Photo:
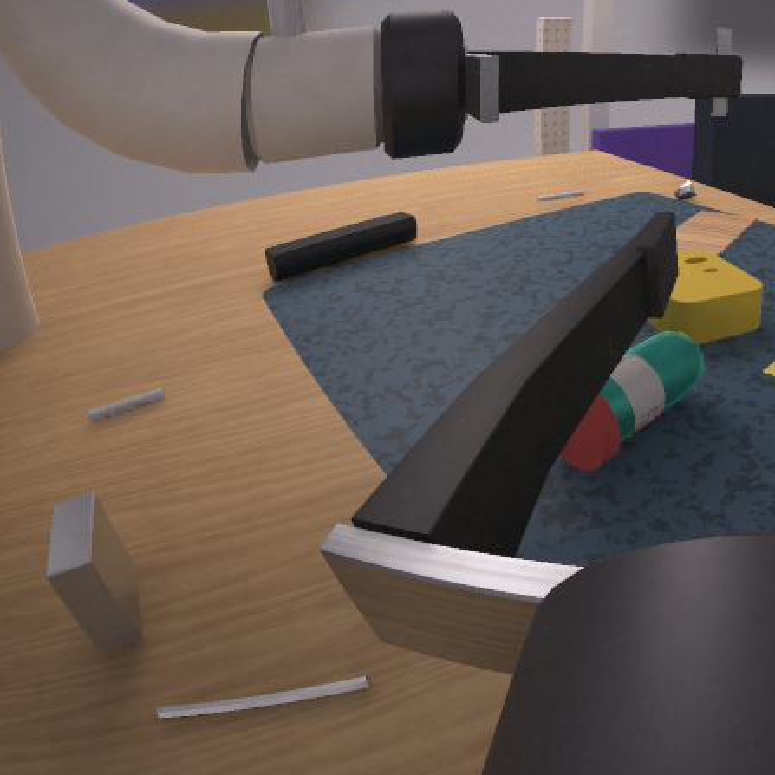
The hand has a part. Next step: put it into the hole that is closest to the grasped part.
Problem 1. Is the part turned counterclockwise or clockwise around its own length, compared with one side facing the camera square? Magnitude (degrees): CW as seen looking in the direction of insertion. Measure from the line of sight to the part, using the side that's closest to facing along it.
Unclear from this view: probably between 19.0° counterclockwise and 69.0° counterclockwise. A closer look or another angle would help.
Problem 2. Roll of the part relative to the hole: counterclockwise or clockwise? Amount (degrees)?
Unclear from this view: probably between 7.0° clockwise and 43.0° counterclockwise. I'd look again from closer, or from another side.
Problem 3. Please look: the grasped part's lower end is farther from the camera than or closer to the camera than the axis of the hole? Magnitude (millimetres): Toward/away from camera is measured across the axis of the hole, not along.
Can't tell exactly from this view: probably between 6.0 mm closer and 5.0 mm farther. A closer look or another angle would help.
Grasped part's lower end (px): x=719, y=116
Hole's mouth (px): x=711, y=270
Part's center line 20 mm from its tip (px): x=721, y=74
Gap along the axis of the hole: 78.3 mm
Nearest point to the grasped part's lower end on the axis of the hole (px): x=719, y=116
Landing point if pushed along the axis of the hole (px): x=711, y=270
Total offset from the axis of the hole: 0.0 mm
